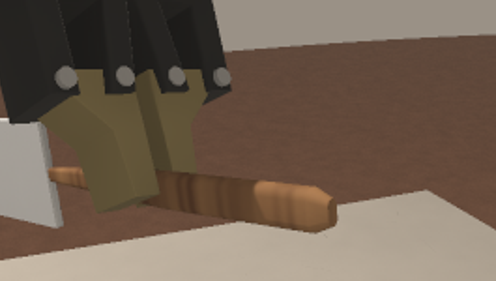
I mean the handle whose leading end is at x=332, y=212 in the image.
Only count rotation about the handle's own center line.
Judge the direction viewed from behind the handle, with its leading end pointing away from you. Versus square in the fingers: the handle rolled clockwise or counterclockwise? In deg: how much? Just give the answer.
10 deg clockwise
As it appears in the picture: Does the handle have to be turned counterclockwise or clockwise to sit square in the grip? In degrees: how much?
10 deg clockwise
